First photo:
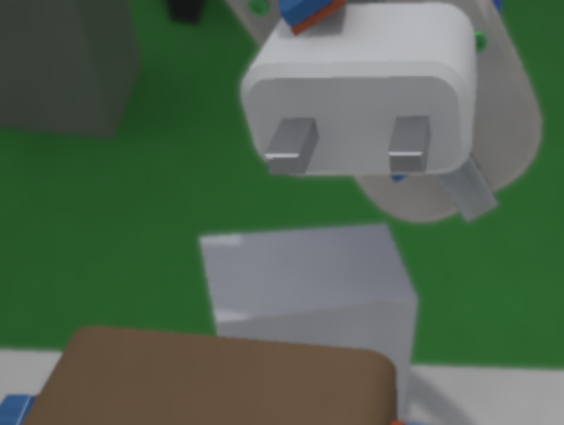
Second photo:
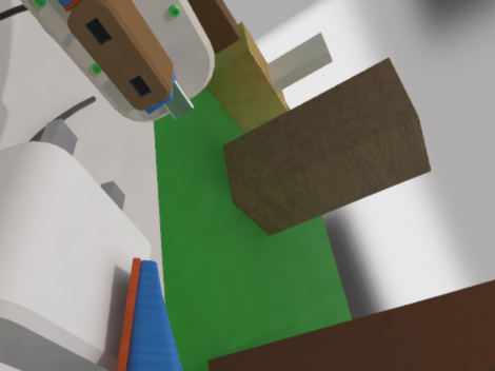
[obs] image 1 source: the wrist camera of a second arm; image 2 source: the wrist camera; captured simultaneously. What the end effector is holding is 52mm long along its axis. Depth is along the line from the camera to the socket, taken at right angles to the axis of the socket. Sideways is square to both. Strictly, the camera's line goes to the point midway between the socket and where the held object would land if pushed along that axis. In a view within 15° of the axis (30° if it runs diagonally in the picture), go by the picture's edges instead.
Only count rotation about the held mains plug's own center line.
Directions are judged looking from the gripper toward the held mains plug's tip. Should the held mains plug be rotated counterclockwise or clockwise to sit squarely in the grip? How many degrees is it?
26° clockwise
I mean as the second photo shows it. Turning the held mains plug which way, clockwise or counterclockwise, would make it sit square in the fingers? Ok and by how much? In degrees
26° clockwise
